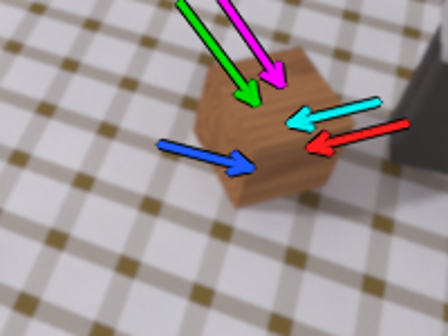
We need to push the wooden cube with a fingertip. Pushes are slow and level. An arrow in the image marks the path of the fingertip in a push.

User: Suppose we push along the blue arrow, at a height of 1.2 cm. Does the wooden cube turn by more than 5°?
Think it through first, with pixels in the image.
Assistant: The push goes from (160, 144) to (249, 167).
In the image, it goes mostly right.
The center of mass is at (268, 127). Projected to the push's height, it's at (265, 135).
The push's line passes below the center of mass.
Pushing right, below the center of mass, turns it counterclockwise.
Answer: Yes.
